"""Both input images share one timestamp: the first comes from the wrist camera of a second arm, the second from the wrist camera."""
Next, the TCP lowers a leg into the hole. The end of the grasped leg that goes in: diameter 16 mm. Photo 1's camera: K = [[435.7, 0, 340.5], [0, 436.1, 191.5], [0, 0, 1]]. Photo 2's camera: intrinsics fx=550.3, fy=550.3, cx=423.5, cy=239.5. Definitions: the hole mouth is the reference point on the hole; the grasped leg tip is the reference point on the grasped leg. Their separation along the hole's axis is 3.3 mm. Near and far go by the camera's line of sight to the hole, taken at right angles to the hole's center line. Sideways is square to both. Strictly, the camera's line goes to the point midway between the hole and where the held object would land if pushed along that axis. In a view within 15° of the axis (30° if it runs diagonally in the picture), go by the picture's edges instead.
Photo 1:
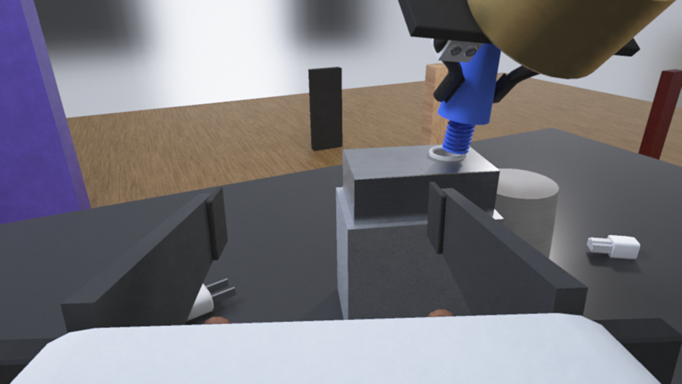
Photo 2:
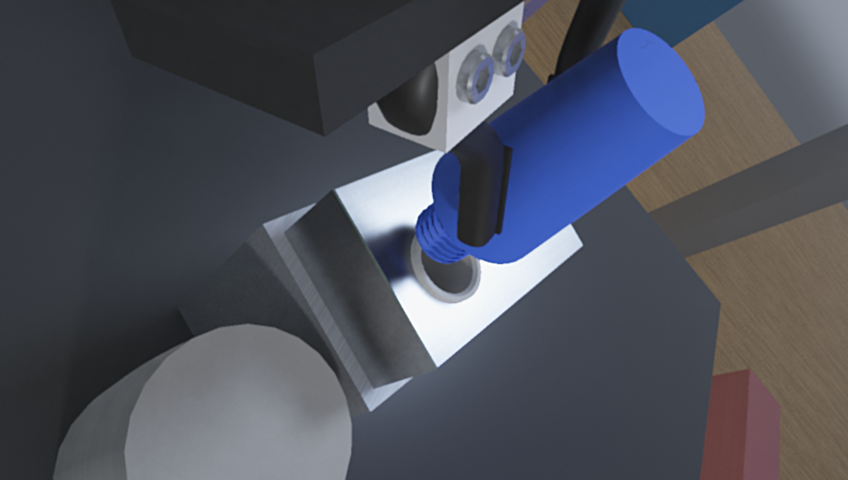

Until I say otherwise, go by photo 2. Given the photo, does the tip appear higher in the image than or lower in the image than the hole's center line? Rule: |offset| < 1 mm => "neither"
Higher
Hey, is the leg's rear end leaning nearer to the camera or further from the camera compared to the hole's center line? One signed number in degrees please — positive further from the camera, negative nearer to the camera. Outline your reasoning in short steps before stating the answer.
If it were straight, the leg would be seen about 46° from end-on
It's seen about 39° from end-on
Its rear end leans 46 - 39 = 7° nearer to the camera, so its tip points further from the camera
Answer: -7
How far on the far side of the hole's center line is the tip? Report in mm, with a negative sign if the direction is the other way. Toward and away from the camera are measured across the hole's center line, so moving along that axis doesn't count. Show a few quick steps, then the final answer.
Photo 2: tip at (441,235), hole at (450,260)
Photo 1: tip at (454,149), hole at (447,151)
Let g be the gap along the axis, d the offset away from photo 2's camera, and s the offset downward in photo 2
s ≈ -6.8 mm
In photo 2 it looks 1.0 mm out along the axis: 0.71 g + 0.7 d + 0.02 s = 1.0
In photo 1 it looks 1.3 mm out along the axis: 0.95 g - 0.11 d + 0.3 s = 1.3
Solving: g = 3.3 mm, d = -1.7 mm
Answer: -1.7
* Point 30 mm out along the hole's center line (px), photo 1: (452,102)
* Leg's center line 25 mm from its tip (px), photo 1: (465,108)
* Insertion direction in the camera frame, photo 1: [0.01, 0.91, 0.41]
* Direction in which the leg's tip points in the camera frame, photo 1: [-0.12, 0.89, 0.44]
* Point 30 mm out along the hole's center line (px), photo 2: (536,215)
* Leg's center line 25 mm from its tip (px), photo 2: (500,193)
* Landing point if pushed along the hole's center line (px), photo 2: (433,239)
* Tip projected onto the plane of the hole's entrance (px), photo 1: (454,155)
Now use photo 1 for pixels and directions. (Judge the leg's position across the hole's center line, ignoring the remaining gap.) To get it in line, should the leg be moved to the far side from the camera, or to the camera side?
To the far side from the camera, 5.8 mm.
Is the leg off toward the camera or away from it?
toward
